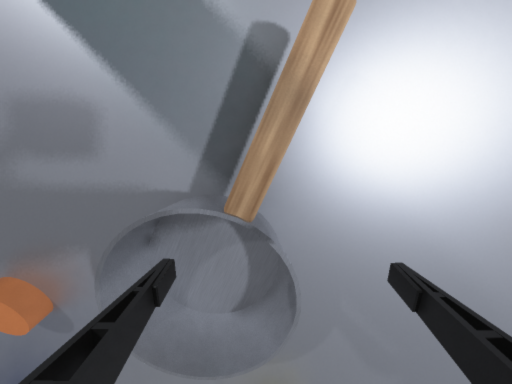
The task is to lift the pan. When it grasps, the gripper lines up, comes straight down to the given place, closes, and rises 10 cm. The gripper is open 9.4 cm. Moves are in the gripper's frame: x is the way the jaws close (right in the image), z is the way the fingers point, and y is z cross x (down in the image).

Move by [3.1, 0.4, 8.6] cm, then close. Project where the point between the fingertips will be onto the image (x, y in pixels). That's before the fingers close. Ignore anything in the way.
[310, 210]

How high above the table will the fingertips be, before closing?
3.0 cm

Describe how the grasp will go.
A finger hits the pan on the way in.
